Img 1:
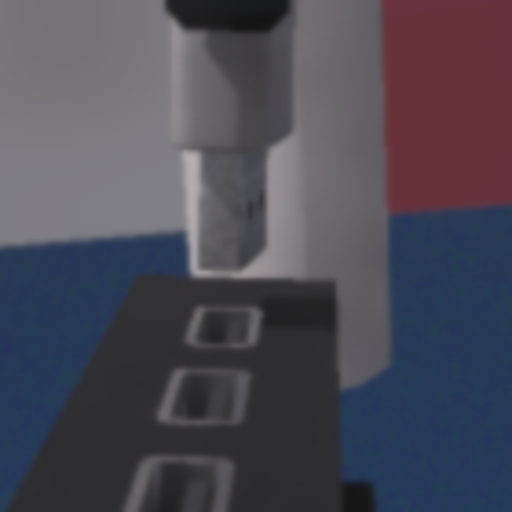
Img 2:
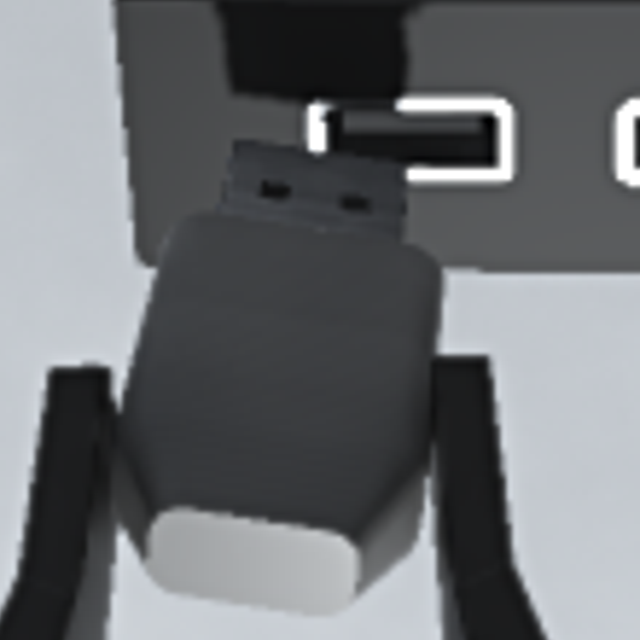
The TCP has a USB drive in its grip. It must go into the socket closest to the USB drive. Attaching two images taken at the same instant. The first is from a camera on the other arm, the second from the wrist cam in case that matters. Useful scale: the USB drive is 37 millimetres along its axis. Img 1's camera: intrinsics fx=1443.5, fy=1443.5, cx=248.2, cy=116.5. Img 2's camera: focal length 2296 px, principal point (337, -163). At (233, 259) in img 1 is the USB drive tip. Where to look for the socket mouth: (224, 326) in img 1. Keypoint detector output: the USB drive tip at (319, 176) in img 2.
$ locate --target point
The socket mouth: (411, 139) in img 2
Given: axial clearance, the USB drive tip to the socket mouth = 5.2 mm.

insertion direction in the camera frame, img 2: [0.08, -0.43, 0.90]
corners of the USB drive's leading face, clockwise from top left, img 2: (235, 135), (411, 162), (403, 216), (229, 190)
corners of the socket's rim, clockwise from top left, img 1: (204, 308), (253, 310), (246, 344), (193, 343)
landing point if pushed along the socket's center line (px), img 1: (232, 310)

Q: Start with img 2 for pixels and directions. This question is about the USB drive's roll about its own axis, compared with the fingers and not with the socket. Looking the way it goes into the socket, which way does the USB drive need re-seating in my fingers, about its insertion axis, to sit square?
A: Counterclockwise

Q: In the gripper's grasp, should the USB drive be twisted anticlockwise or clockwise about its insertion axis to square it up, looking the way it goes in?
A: Anticlockwise
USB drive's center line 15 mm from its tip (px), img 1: (235, 111)
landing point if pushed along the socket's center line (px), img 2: (326, 134)
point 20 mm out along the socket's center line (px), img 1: (227, 121)

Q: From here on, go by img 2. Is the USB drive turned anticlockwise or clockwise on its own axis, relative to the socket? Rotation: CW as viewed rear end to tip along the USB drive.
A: clockwise

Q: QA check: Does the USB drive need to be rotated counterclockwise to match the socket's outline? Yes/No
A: Yes

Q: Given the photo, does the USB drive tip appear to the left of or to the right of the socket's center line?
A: left

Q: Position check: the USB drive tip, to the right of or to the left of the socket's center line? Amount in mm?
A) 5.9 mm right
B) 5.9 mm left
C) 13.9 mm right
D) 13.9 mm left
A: B
